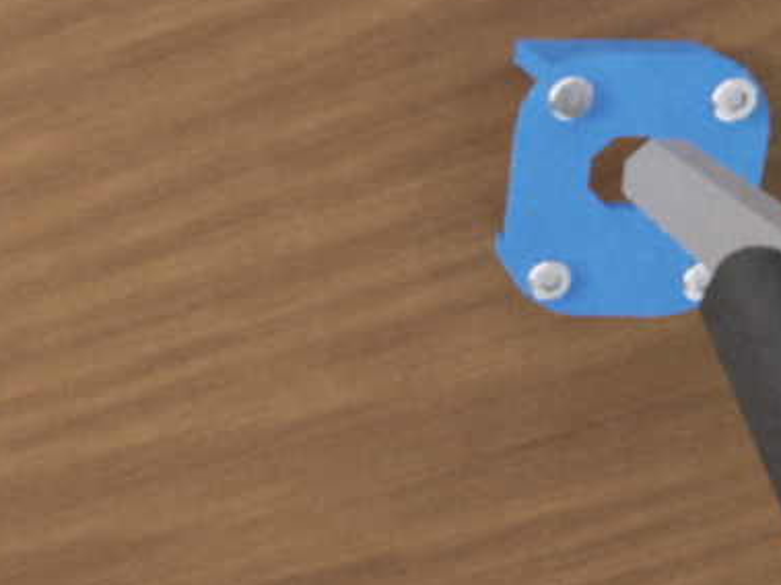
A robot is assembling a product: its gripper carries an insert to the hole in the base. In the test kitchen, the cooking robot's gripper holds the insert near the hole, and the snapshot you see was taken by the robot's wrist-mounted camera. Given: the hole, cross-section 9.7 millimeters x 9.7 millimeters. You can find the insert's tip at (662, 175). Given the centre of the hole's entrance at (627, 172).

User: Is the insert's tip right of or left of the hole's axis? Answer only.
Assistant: left
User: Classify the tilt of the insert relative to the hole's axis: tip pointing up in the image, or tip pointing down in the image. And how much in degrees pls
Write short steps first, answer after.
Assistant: Tip at (662, 175)
20 mm back along its center line: (744, 238)
If it were straight, that would be at (744, 241)
The difference has a component of 2.6 px up in the image
At about 9.72 px/mm, that's 2.6 / 9.72 = 0.3 mm
Its rear end leans asin(0.3 / 20) = 1° that way, so its tip points down in the image
So: down, 1 degree
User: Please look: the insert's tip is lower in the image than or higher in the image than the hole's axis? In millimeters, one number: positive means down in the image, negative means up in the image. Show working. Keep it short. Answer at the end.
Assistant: Tip at (662, 175), hole at (627, 172)
Gap along the axis ≈ 14.0 mm
Pushed straight in, it lands at (618, 140)
Its miss has a component of 32.4 px up in the image
Scale that way ≈ 7.61 px/mm
Offset = 32.4 / 7.61 = 4.3 mm
So: -4.3
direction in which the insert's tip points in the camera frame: [0.02, -0.31, 0.95]
